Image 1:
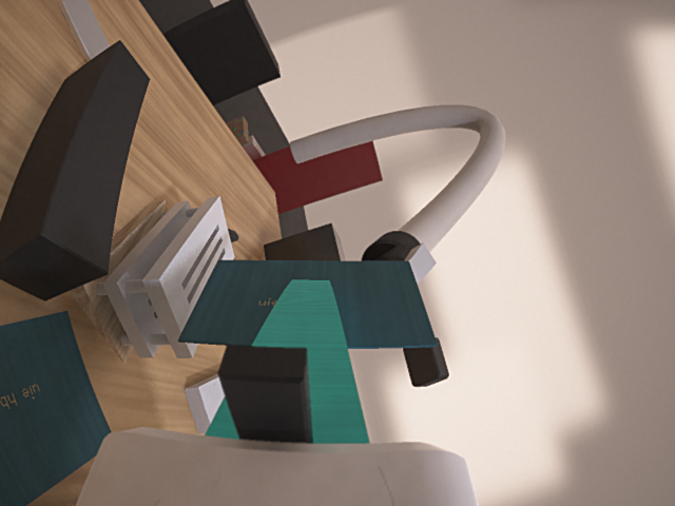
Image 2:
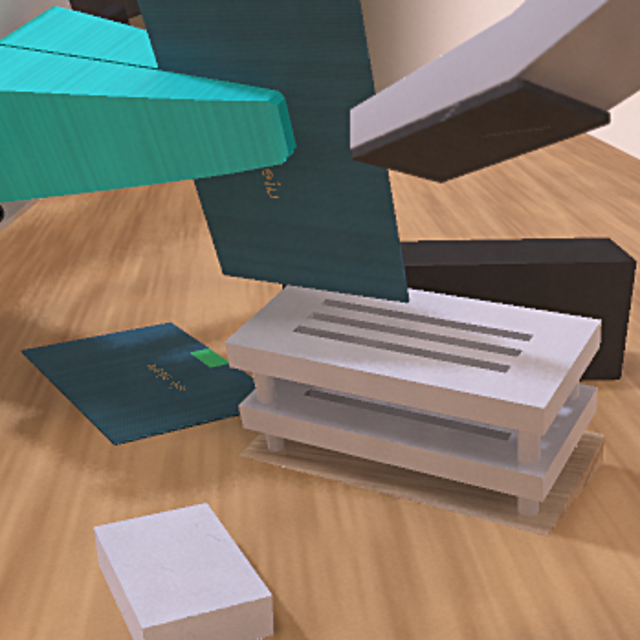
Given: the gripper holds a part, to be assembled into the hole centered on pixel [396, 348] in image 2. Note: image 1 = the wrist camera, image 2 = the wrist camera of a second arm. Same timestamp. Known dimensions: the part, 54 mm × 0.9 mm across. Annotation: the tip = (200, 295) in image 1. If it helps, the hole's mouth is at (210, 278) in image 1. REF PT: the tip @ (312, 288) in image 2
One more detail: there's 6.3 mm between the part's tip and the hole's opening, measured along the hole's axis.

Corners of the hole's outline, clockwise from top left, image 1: (224, 247), (225, 252), (194, 317), (192, 312)
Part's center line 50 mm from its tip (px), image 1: (327, 297)
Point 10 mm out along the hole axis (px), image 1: (230, 276)
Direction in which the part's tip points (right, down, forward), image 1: [-1.00, -0.01, -0.01]
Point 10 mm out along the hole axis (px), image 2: (393, 310)
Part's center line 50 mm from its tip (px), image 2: (264, 92)
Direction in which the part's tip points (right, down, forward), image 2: [0.18, 0.70, 0.69]
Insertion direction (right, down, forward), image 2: [0.11, 0.76, 0.64]
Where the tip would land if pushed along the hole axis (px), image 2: (315, 310)
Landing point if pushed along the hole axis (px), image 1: (186, 296)
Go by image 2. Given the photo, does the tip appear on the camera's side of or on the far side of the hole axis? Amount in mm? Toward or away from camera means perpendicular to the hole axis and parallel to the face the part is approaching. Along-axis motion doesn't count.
Far side, 22.7 mm
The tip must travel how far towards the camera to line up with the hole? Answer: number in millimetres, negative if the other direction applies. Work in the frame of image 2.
22.7
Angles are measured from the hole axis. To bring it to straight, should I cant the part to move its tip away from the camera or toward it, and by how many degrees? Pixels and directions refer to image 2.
Tip toward the camera, 5°
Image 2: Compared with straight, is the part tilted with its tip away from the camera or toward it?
It's tilted with its tip away from the camera.
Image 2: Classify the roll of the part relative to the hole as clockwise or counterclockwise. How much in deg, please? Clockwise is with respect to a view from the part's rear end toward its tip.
0°
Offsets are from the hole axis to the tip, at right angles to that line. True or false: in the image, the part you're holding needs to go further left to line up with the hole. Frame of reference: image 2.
False
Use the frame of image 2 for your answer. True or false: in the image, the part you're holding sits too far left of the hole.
True
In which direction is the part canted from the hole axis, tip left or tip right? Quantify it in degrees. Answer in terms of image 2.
Right, 4°
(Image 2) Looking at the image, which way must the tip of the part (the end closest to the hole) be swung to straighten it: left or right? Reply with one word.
left
